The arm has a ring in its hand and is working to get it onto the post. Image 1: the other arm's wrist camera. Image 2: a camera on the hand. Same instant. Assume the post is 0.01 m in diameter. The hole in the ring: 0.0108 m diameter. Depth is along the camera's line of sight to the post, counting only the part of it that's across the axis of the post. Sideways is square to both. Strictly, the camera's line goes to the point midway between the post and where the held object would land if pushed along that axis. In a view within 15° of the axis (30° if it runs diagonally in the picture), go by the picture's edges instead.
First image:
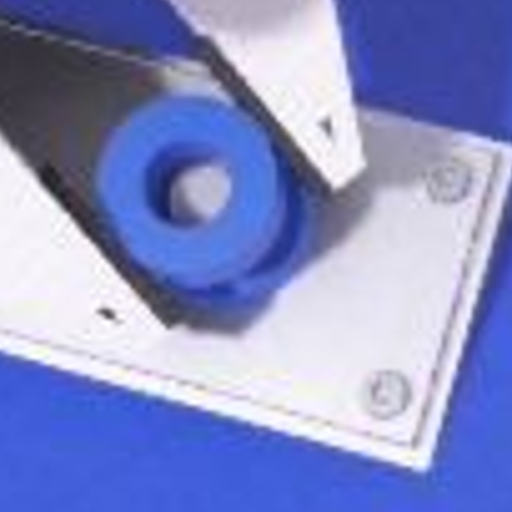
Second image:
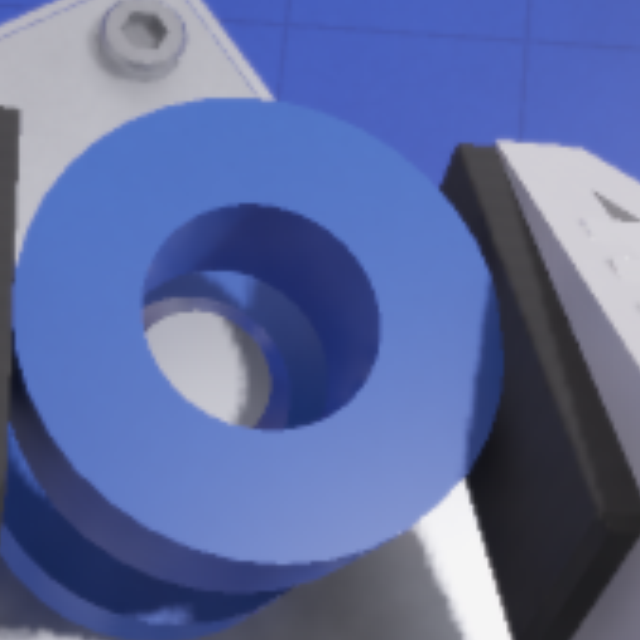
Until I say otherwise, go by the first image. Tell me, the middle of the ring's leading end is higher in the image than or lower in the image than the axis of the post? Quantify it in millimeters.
Lower, 1 mm

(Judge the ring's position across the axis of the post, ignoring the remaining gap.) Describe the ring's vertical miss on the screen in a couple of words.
Too far down

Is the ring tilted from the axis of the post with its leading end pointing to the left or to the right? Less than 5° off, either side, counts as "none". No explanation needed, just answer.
none

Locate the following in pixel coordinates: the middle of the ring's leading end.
[199, 198]

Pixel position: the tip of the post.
[206, 196]

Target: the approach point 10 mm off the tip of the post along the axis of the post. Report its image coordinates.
[191, 175]

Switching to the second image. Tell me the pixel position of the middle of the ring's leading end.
[222, 369]

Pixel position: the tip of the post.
[200, 377]

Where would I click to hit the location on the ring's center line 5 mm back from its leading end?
[246, 335]

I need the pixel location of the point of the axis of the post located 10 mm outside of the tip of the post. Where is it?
[243, 304]

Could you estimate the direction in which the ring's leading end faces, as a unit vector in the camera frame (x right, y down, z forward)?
[-0.11, 0.39, 0.92]

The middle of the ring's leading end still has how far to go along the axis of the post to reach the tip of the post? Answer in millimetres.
1 mm

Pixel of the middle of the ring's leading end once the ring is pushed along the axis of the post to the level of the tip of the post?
[217, 377]

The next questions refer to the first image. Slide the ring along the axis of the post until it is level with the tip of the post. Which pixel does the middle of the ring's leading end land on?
[201, 201]
